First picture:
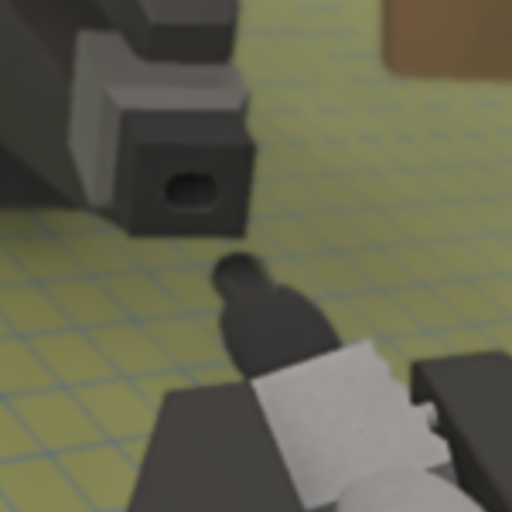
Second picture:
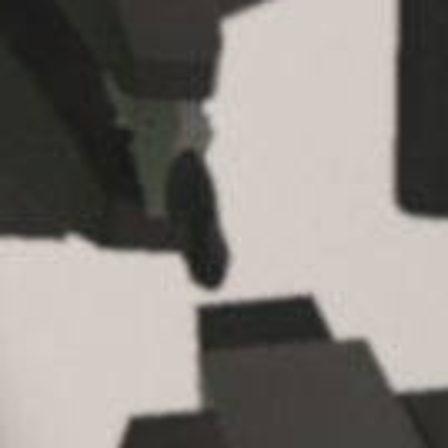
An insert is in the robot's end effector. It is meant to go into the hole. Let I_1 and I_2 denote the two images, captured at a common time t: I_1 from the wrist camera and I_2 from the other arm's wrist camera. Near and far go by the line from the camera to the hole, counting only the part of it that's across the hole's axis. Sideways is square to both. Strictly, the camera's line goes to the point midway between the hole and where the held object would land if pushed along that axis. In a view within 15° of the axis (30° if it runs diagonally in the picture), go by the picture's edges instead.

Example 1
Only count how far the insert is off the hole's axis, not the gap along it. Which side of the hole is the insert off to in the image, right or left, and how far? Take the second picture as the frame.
Left, 0.8 mm
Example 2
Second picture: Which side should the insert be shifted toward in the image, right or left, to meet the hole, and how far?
Right, 0.8 mm
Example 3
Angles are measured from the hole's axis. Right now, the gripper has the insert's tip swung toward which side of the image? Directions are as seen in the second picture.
Left
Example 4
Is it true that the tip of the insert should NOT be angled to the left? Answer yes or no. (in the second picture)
yes
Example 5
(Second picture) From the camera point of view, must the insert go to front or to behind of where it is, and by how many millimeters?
To behind, 1.2 mm
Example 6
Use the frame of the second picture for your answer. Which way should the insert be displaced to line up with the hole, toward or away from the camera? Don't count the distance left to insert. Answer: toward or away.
away
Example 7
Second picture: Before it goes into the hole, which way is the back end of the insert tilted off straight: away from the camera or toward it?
The back end is tilted 2° toward the camera.
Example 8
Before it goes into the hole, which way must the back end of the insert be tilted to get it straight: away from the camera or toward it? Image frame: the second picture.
The back end must be tilted 2° away from the camera.
